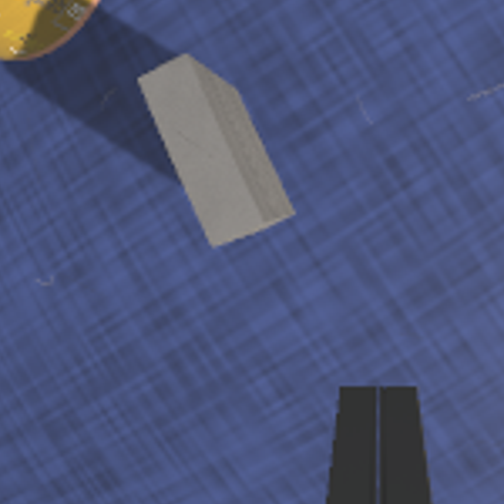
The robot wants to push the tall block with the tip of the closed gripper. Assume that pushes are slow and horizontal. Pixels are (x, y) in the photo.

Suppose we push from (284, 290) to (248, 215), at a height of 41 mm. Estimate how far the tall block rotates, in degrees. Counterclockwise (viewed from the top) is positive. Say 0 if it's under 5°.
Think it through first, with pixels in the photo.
In the photo, it goes mostly up.
The center of mass is at (225, 155). Projected to the push's height, it's at (216, 153).
The push's line passes through the center of mass.
Pushing up, through the center of mass, slides it with almost no turn.
Answer: 0
